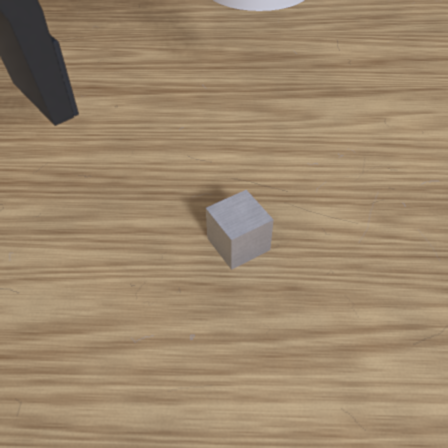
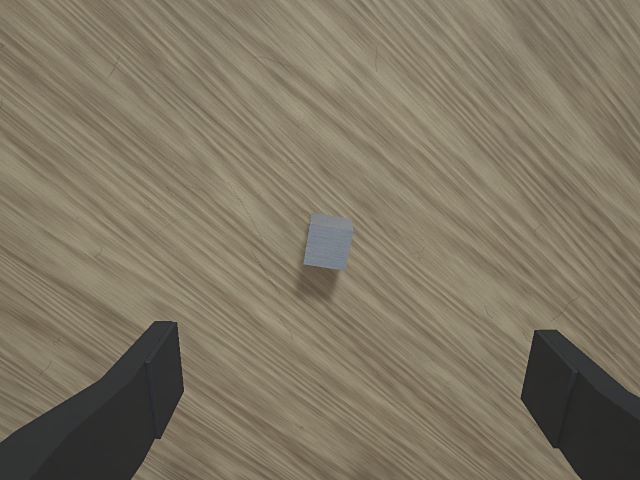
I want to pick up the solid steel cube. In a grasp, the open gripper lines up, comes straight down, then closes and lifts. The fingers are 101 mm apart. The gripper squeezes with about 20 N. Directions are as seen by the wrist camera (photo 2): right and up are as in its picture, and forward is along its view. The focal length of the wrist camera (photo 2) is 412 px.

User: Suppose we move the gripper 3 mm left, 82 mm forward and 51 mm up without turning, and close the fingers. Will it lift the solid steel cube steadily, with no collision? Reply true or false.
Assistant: true

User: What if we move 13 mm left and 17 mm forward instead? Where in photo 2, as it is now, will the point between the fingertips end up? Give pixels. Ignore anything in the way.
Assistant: (311, 346)

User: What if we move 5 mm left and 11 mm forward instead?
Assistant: (333, 350)

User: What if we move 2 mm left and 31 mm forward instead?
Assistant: (342, 336)

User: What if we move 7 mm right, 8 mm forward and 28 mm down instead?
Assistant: (374, 444)

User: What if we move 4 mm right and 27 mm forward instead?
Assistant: (357, 338)
